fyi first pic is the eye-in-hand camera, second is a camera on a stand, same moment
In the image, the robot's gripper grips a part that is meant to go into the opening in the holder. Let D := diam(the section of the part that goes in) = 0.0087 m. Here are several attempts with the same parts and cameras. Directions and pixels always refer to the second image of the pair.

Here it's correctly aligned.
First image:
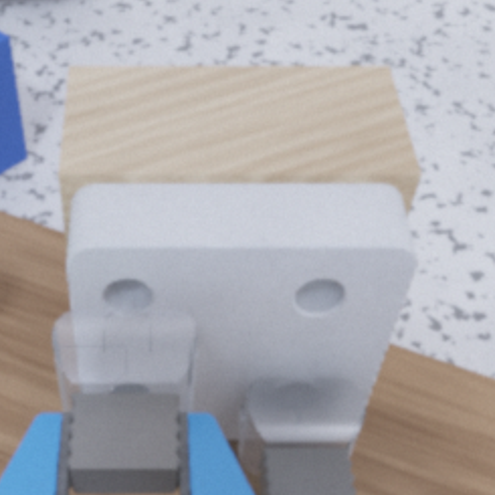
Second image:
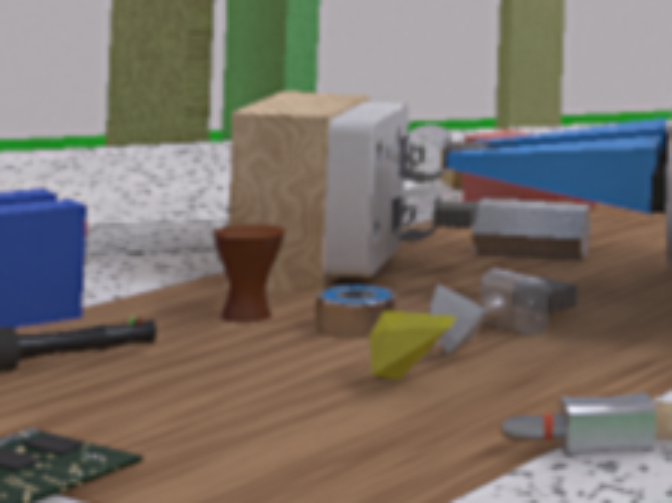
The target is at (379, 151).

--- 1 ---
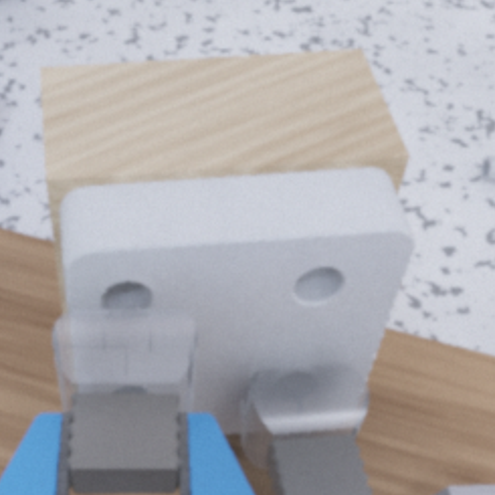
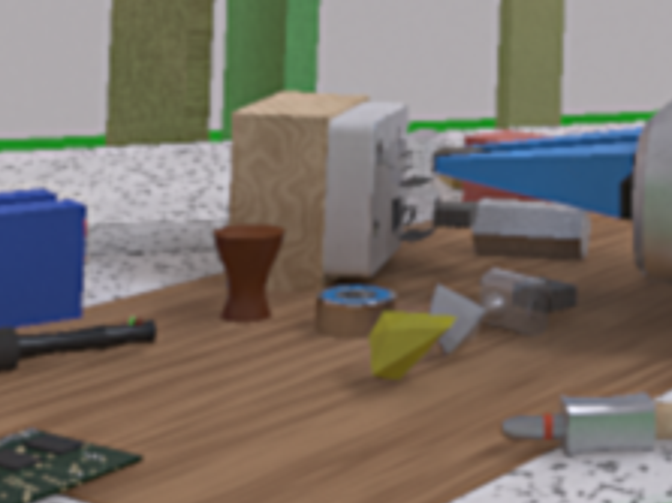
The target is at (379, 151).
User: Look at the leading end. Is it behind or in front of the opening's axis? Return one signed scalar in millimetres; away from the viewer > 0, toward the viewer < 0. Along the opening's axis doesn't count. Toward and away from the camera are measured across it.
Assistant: +0.3
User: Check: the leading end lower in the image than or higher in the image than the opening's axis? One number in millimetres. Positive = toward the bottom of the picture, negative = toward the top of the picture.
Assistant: +1.6
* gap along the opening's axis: 0.4 mm

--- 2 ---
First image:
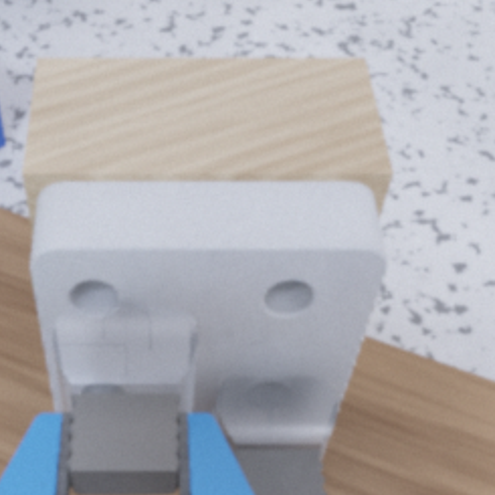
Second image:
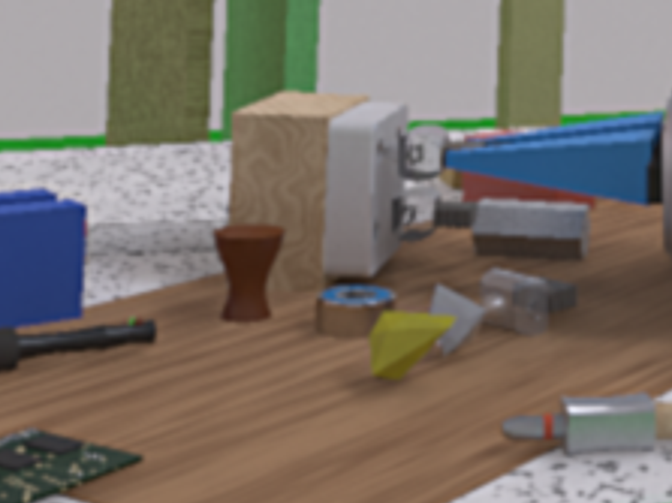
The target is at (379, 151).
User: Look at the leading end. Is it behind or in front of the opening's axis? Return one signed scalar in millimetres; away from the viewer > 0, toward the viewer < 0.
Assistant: +6.1
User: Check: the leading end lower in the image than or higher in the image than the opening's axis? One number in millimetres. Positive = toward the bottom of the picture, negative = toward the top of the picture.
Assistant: -0.3
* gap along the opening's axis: 1.0 mm

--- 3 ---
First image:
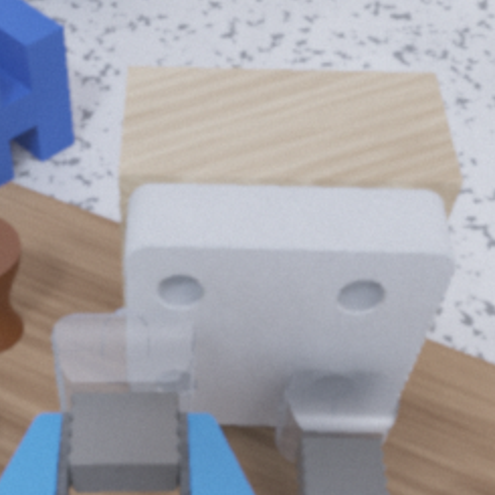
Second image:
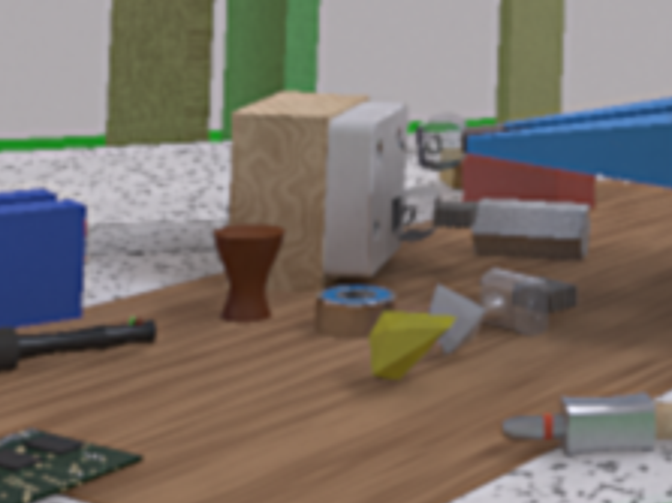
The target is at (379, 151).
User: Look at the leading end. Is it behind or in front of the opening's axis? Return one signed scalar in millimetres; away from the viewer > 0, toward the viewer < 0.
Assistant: -10.6
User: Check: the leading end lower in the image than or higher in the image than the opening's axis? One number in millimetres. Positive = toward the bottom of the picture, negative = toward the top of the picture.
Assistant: -2.9
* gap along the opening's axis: 10.8 mm

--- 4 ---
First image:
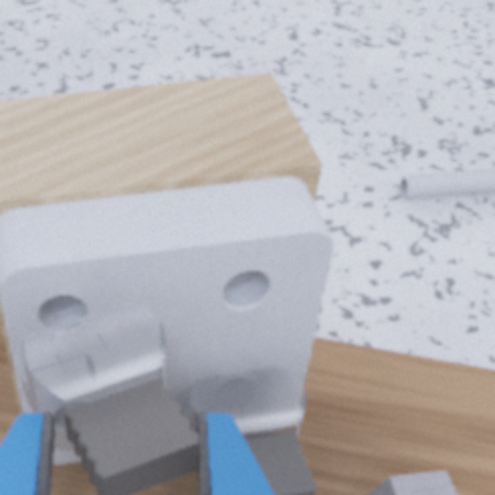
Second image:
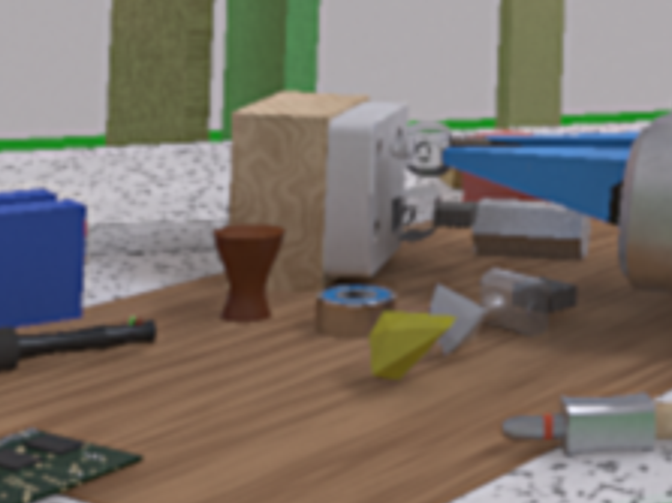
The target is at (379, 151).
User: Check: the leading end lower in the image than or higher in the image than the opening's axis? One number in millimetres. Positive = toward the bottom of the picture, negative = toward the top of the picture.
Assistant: -1.5
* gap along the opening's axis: 3.7 mm
